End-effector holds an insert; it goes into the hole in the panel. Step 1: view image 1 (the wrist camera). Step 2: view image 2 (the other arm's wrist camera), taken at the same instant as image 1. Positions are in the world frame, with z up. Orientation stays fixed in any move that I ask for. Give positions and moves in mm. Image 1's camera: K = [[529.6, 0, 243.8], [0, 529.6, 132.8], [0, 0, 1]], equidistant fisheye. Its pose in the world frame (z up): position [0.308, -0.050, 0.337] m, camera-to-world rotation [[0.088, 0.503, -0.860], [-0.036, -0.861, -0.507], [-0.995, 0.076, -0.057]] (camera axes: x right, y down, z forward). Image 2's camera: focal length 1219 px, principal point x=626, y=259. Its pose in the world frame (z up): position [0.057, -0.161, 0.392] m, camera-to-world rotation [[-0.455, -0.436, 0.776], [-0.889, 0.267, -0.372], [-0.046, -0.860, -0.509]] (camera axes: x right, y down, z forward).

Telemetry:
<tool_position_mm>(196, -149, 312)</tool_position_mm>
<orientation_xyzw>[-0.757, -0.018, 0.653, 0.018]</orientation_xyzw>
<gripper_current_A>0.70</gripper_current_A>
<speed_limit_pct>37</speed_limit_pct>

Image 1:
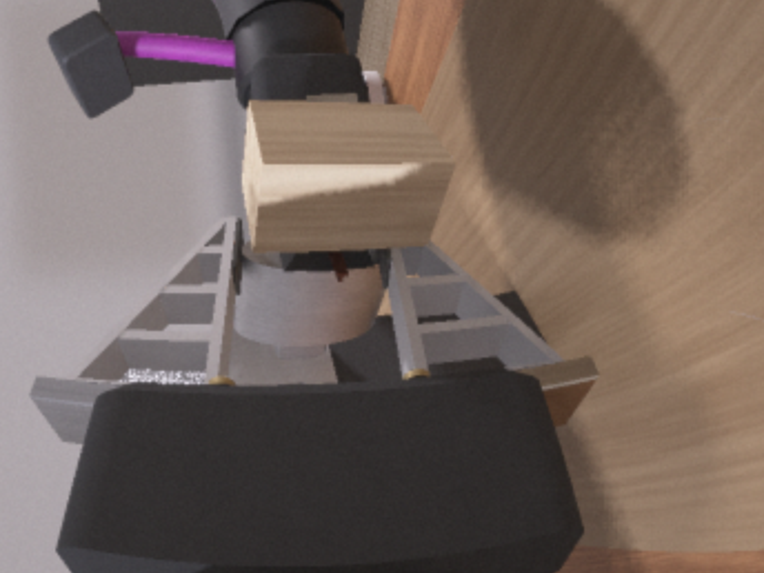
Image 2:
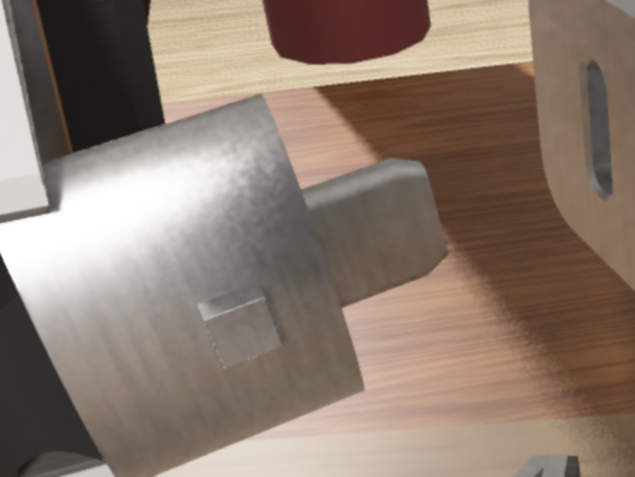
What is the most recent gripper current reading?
0.70 A
